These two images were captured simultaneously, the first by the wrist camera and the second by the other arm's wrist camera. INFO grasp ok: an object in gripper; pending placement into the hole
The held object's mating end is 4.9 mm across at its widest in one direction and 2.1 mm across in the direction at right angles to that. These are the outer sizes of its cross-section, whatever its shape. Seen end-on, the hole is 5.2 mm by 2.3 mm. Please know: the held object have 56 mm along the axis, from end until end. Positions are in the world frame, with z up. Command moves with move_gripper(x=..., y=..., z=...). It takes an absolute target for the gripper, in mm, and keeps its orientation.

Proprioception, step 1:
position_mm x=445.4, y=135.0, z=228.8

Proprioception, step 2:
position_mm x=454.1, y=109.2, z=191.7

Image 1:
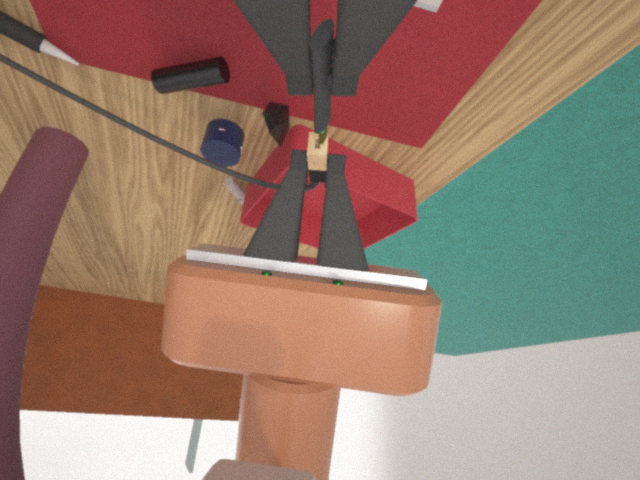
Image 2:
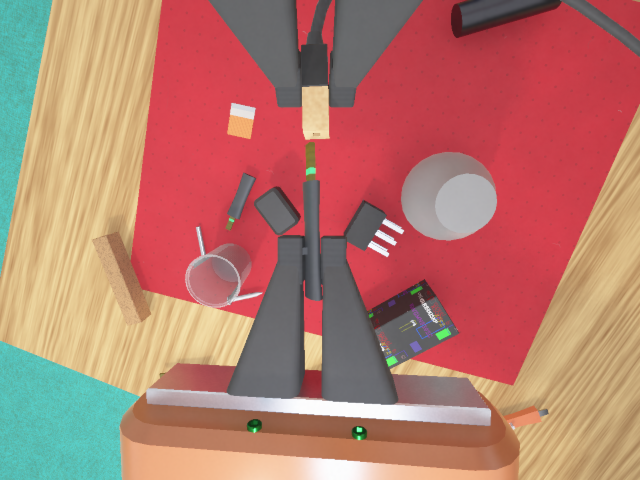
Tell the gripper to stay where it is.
move_gripper(x=454.1, y=109.2, z=191.7)

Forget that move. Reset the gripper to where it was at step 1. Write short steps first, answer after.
Now at x=454.1, y=109.2, z=191.7
Move by x=-8.7, y=25.8, z=37.1
x: 454.1 - 8.7 = 445.4
y: 109.2 + 25.8 = 135.0
z: 191.7 + 37.1 = 228.8
Answer: move_gripper(x=445.4, y=135.0, z=228.8)
